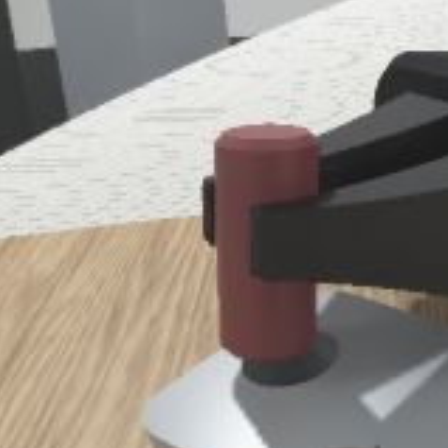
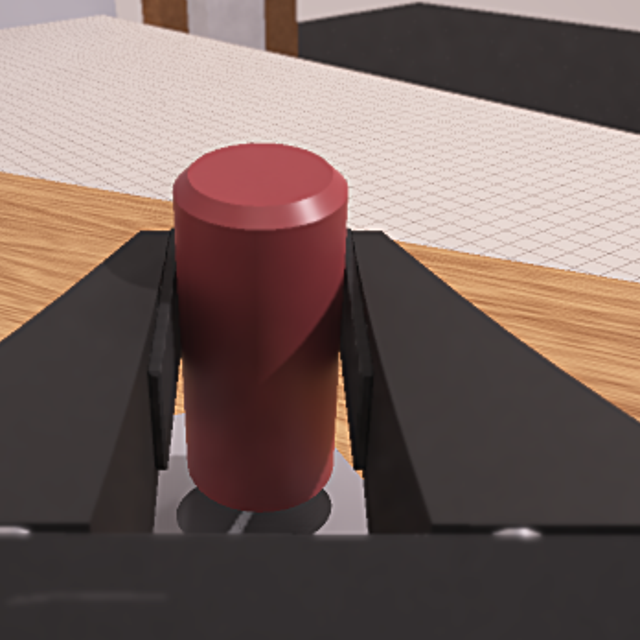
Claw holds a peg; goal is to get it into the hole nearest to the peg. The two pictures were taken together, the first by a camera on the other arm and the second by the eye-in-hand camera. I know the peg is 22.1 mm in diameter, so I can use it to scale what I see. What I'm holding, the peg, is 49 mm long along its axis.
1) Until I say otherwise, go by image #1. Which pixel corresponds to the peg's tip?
[267, 347]

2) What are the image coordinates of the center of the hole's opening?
[290, 356]

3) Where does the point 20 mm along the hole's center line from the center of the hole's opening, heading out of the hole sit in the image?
[272, 281]

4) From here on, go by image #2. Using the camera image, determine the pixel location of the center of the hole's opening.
[253, 507]

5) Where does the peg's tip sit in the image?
[260, 469]

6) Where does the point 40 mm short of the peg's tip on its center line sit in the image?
[260, 238]

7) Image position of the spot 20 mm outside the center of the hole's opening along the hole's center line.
[243, 385]

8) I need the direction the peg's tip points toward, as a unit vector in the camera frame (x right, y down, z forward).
[0.01, 0.83, 0.55]

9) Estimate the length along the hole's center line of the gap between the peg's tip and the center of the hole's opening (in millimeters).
4 mm

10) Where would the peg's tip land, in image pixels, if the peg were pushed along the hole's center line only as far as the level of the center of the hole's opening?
[262, 492]

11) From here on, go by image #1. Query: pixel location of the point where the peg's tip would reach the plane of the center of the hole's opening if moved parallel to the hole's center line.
[271, 361]

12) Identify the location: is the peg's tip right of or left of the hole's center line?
left

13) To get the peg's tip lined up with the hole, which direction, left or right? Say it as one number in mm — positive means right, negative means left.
4

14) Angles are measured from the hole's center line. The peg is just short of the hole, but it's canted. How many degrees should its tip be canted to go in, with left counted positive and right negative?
-12°

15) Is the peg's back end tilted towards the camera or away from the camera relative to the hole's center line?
away

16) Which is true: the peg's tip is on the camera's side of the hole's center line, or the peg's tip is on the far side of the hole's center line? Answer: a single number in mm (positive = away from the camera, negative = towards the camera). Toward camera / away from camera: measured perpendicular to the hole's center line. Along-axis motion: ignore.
0
